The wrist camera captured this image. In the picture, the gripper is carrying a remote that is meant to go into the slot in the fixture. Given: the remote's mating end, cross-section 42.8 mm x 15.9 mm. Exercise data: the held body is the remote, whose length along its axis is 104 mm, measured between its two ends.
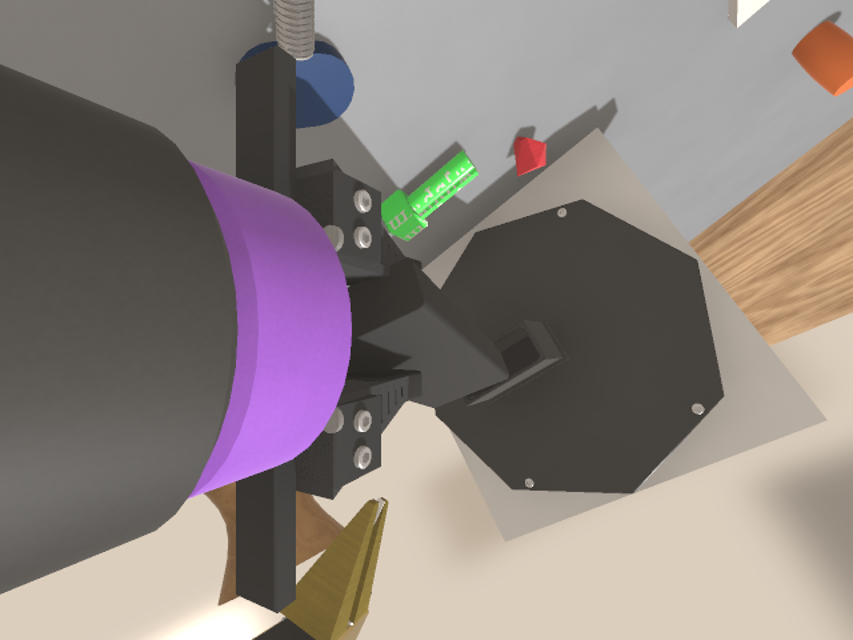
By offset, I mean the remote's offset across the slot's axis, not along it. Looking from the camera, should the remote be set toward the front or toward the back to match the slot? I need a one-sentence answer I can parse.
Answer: It should be set toward the front.
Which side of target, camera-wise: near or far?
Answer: Far.
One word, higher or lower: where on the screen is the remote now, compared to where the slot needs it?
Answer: lower
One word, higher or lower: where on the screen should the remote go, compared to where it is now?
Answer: higher
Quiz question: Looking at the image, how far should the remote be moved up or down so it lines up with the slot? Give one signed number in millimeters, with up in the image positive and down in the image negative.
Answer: +5 mm
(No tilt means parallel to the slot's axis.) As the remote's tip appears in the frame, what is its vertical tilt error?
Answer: Tip tilted down
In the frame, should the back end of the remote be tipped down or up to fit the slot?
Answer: down
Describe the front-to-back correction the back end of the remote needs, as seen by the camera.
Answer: Leaning away from the camera
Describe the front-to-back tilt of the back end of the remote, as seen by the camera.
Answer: Leaning toward the camera
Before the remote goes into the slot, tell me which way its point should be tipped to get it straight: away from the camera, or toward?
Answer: Toward
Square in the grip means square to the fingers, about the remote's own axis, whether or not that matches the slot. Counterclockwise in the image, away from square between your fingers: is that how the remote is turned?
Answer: Yes
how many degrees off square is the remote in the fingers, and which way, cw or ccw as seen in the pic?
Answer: 25° ccw
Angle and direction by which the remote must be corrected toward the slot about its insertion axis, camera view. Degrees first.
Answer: 6° counterclockwise
